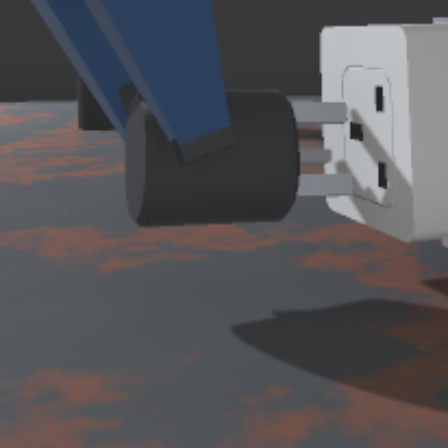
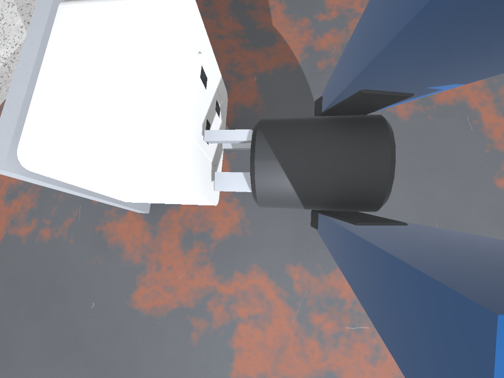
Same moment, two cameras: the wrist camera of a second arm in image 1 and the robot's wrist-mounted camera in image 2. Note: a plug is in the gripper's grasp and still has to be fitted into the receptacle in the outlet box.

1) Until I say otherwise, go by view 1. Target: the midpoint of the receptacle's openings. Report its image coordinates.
(366, 133)

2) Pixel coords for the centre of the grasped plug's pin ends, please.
(336, 153)

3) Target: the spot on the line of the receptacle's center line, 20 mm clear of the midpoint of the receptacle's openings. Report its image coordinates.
(305, 138)

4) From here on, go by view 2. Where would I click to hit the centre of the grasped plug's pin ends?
(215, 163)

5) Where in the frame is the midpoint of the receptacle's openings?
(209, 115)

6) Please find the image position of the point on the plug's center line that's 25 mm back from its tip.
(274, 164)

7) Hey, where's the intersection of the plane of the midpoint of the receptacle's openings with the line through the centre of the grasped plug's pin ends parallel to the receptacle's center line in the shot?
(210, 163)

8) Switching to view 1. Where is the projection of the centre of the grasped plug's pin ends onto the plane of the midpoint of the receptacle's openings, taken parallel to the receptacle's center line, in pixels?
(342, 152)

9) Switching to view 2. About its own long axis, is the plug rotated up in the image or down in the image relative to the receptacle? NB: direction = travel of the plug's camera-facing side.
Down

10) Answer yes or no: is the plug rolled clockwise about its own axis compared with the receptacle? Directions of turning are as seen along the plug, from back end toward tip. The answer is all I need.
No

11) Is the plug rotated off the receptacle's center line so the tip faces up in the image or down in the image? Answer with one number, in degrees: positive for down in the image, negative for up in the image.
+1

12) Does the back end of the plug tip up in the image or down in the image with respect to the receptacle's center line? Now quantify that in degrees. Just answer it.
1 deg up

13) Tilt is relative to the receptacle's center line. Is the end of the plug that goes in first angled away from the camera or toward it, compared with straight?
away

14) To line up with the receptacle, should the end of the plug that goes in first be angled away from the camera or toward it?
toward
